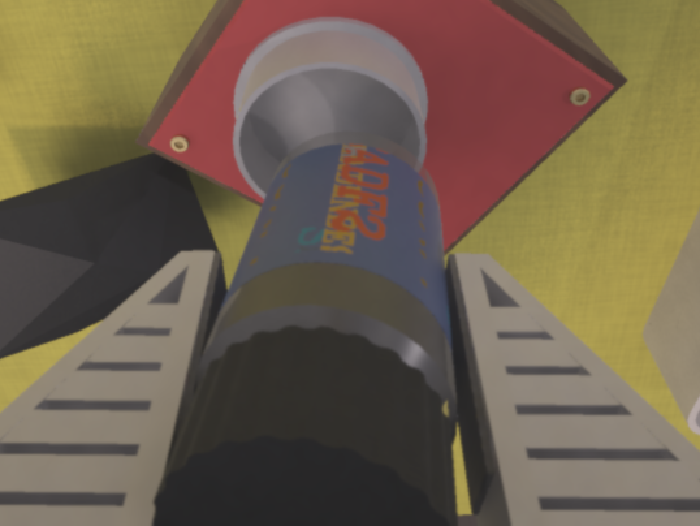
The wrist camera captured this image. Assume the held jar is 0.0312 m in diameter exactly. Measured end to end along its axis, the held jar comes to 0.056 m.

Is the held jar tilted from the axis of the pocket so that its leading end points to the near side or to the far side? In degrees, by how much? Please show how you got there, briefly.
If it were straight, the held jar would be seen about 42° from end-on
It's seen about 35° from end-on
Its rear end leans 42 - 35 = 7° to the near side, so its leading end points to the far side
Answer: far side, 7 degrees
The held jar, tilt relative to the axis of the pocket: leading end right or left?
right
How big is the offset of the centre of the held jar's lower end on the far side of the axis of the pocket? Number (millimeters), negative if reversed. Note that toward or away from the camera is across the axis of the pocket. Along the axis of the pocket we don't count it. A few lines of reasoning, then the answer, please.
Leading end at (354, 200), pocket at (329, 147)
Gap along the axis ≈ 6.4 mm
Pushed straight in, it lands at (353, 178)
Its miss has a component of 30.9 px to the far side
Scale that way ≈ 4.17 px/mm
Offset = 30.9 / 4.17 = 7.4 mm
Answer: 7.4
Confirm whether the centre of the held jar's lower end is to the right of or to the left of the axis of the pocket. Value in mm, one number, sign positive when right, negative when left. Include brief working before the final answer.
Leading end at (354, 200), pocket at (329, 147)
Gap along the axis ≈ 6.4 mm
Pushed straight in, it lands at (353, 178)
Its miss has a component of 23.5 px right
Scale that way ≈ 5.18 px/mm
Offset = 23.5 / 5.18 = 4.5 mm
Answer: 4.5
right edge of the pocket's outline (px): (419, 147)
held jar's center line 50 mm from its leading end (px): (311, 487)
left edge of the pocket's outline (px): (239, 147)
